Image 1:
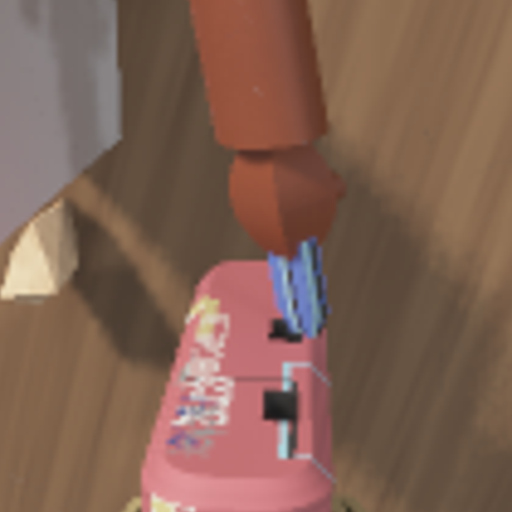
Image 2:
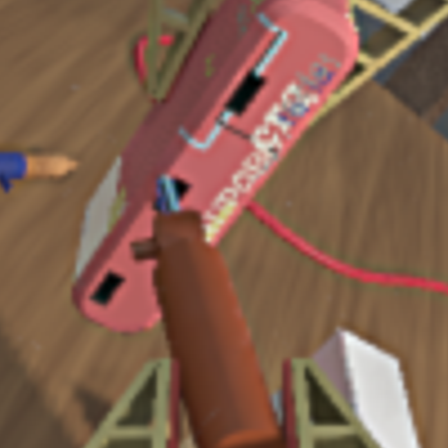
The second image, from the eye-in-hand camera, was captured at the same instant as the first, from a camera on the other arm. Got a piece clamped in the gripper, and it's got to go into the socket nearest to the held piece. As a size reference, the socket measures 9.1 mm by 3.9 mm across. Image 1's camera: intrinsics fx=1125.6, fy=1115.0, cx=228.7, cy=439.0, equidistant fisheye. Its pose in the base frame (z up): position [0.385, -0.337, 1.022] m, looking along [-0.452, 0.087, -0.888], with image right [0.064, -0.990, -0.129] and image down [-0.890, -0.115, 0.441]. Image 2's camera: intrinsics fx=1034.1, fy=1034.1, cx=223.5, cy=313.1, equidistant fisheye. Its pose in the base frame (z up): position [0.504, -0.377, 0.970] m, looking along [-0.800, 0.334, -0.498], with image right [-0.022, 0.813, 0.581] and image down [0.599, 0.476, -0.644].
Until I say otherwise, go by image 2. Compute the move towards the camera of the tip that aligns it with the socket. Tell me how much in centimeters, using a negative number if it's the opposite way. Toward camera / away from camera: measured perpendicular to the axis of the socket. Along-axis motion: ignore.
-0.28
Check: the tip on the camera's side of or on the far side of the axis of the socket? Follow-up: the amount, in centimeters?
camera's side, 0.28 cm
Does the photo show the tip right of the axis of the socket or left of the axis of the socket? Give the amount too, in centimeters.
left, 0.17 cm
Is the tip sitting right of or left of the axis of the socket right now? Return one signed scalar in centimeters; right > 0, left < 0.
-0.17
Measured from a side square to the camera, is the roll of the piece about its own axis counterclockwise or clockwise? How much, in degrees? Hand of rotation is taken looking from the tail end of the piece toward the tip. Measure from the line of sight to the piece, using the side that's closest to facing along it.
Can't tell exactly from this view: somewhere between 19° clockwise and 13° counterclockwise. A closer look or another angle would help.
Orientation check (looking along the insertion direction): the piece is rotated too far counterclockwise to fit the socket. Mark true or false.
True
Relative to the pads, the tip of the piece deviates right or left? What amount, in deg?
left, 12°
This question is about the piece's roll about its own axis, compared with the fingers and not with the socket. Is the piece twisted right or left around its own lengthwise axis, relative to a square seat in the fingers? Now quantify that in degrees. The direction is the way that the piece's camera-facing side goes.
Can't tell exactly from this view: somewhere between 16° left and 16° right. I'd look again from closer, or from another side.
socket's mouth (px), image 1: (285,330)
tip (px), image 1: (306,332)
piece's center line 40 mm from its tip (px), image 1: (255,43)
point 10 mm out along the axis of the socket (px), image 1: (287,260)
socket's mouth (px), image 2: (171,197)
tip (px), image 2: (162,185)
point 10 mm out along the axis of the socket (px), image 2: (169,227)
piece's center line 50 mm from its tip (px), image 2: (215,363)
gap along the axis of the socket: 0.04 cm
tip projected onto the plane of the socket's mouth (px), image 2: (163,184)
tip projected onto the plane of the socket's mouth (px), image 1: (306,335)
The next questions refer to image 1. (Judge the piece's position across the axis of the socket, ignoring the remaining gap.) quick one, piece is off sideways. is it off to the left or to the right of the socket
to the right
